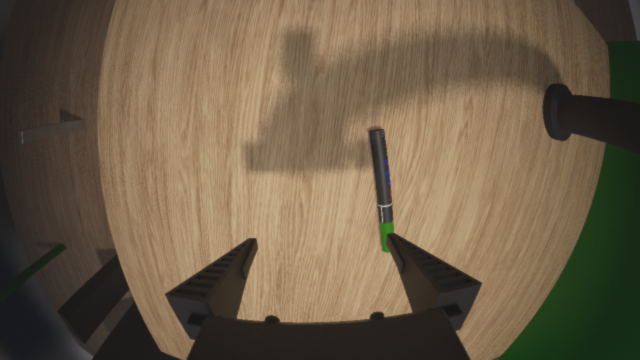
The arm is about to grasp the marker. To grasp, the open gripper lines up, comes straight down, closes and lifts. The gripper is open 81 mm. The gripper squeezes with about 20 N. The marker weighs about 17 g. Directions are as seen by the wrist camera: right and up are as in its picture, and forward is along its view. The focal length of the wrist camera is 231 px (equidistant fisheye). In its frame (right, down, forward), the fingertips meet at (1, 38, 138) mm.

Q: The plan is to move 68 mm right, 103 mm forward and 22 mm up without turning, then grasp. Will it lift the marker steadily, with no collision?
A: Yes.

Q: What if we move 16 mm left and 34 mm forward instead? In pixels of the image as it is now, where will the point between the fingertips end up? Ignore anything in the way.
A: (300, 230)

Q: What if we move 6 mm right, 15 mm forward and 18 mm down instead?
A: (329, 262)

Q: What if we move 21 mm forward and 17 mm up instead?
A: (321, 210)

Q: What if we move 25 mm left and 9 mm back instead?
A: (278, 246)

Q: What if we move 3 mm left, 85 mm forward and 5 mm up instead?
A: (318, 214)

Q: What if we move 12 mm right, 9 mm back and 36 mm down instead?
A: (340, 300)

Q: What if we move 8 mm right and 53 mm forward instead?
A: (331, 225)

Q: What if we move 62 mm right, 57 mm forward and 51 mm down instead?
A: (388, 276)
